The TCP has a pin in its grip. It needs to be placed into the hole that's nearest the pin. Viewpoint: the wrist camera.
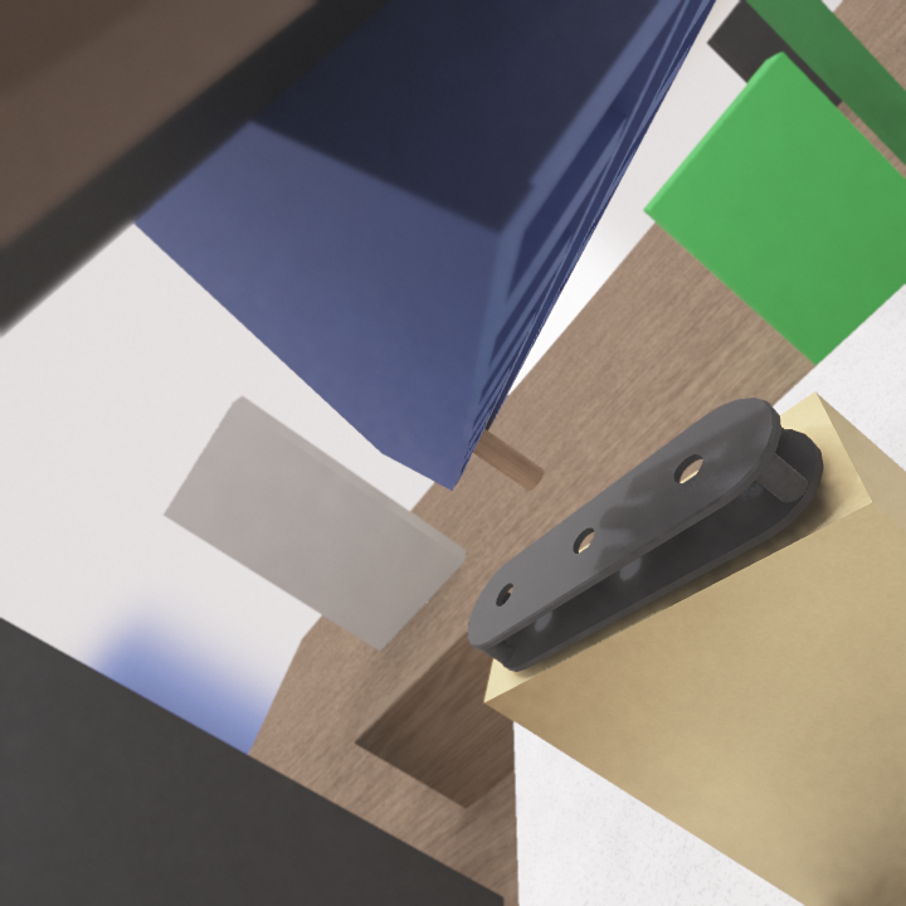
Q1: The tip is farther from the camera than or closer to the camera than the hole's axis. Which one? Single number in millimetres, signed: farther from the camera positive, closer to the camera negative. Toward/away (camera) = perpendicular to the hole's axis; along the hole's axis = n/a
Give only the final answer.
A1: 3.6
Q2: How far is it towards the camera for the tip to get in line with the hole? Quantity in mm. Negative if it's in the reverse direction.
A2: 3.6
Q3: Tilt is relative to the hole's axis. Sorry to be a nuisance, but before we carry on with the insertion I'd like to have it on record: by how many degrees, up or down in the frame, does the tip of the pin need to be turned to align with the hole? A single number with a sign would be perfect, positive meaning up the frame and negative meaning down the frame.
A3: -2°
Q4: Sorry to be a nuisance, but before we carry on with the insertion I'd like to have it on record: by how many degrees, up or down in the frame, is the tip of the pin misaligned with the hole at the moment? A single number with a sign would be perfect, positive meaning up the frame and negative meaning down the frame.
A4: +2°
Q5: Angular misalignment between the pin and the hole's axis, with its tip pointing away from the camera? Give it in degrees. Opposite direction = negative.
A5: -1
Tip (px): (536, 480)
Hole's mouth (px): (583, 540)
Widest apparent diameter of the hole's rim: 31 px
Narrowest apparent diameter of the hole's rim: 14 px
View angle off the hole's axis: 64°
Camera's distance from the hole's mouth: 12.2 cm
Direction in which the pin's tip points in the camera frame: [0.82, 0.55, 0.17]
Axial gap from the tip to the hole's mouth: 15.0 mm
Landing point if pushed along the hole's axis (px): (589, 519)
